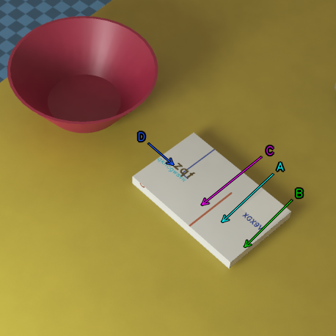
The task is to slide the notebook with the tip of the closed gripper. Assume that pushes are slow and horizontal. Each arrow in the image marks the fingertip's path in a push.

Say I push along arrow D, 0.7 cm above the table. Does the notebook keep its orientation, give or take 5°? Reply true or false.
true
